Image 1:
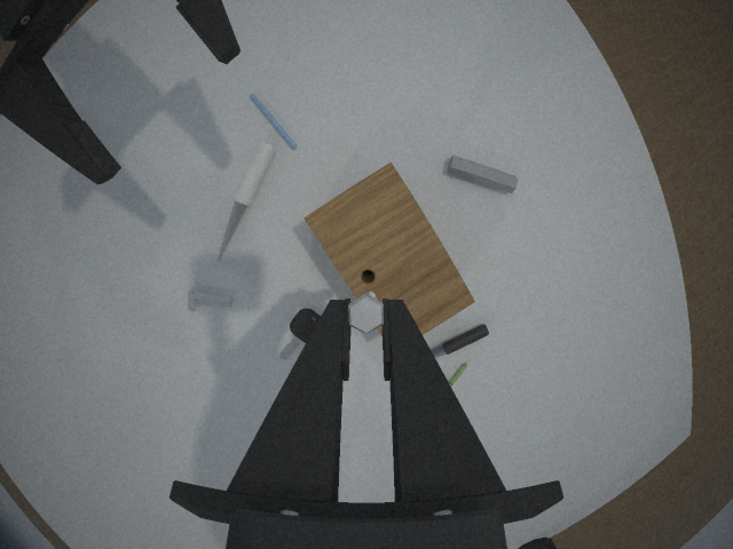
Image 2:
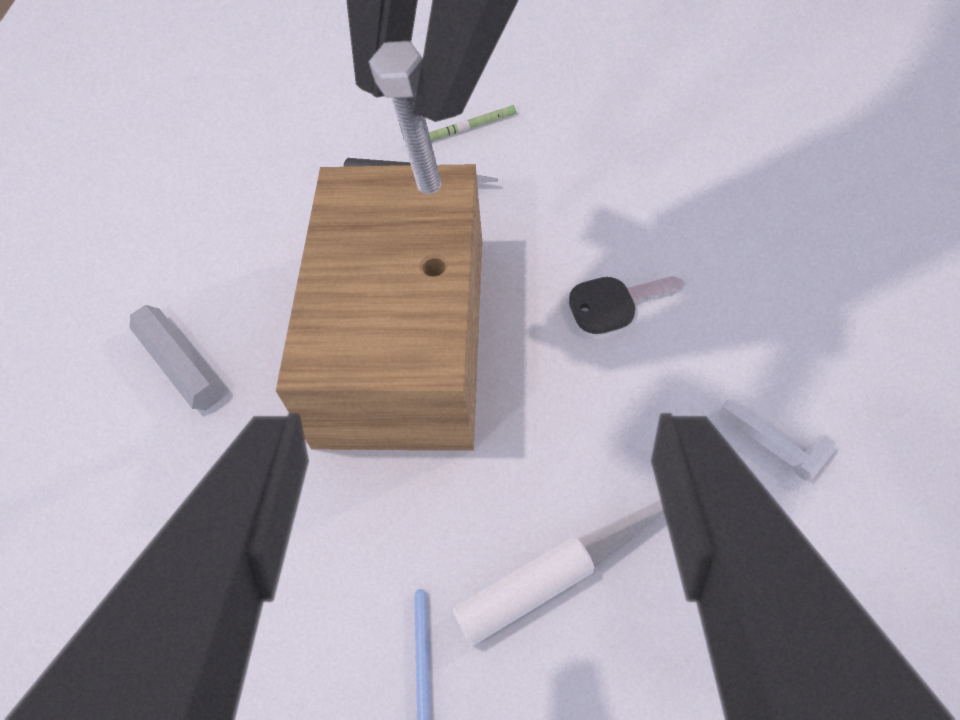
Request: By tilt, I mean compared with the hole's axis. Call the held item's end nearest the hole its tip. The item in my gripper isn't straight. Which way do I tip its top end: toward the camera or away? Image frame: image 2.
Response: Away from the camera.
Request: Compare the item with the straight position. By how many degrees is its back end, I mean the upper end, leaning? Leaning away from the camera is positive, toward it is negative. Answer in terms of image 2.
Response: -6.3°
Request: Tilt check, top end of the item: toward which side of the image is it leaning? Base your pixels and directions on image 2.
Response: Left
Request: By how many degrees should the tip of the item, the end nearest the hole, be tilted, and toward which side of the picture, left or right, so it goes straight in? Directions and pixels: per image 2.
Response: 3.8° to the left
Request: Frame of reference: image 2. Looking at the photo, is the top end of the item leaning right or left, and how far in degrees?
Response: Left, 3.8°
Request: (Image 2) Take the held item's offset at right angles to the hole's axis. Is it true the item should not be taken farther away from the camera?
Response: Yes
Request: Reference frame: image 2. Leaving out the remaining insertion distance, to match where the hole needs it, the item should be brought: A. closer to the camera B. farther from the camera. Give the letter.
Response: A
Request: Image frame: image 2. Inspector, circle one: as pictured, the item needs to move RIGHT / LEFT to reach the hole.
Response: Left
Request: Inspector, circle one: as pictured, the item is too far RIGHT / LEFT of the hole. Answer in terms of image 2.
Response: Right
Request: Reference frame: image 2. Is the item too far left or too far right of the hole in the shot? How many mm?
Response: Right, 3 mm
